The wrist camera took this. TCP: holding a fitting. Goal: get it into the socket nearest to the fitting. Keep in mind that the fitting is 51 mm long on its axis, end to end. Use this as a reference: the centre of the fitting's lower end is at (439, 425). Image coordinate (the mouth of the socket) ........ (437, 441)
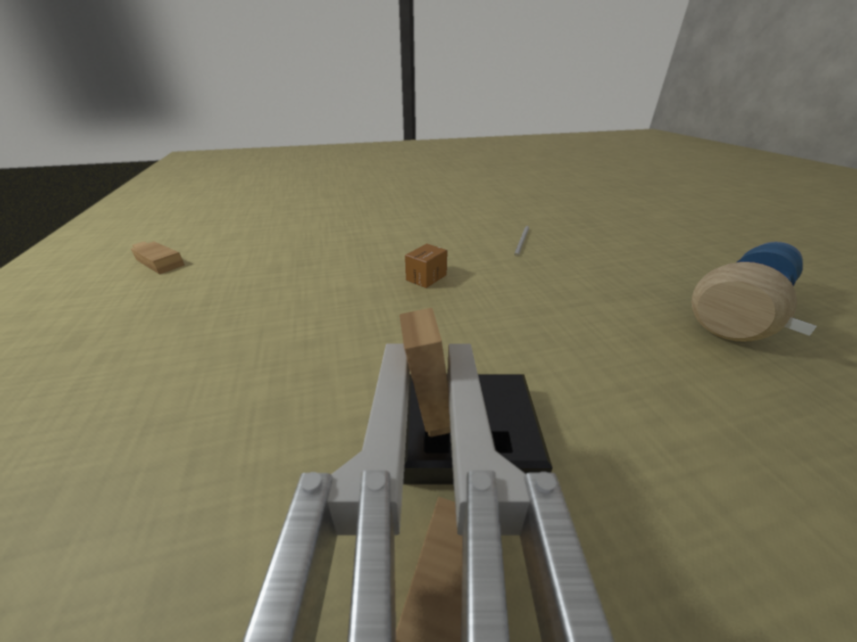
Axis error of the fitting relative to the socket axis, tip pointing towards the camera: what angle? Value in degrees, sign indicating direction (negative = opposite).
0

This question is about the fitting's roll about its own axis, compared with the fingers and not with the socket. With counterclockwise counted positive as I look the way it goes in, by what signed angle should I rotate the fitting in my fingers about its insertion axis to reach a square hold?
-8°

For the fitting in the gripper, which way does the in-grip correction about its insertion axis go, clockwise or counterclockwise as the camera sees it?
clockwise

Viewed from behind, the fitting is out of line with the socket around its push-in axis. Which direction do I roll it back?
Clockwise

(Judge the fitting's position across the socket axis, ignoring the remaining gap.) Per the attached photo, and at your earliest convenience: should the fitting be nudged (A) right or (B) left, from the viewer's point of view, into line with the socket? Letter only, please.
B

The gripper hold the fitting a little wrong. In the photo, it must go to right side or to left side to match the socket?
Left side

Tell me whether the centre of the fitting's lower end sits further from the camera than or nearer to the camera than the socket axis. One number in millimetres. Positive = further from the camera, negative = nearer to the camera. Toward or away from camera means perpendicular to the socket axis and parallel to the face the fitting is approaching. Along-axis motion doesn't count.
5.6
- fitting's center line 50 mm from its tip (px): (419, 328)
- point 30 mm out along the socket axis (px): (438, 389)
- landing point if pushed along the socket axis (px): (439, 430)
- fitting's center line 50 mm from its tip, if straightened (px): (442, 327)
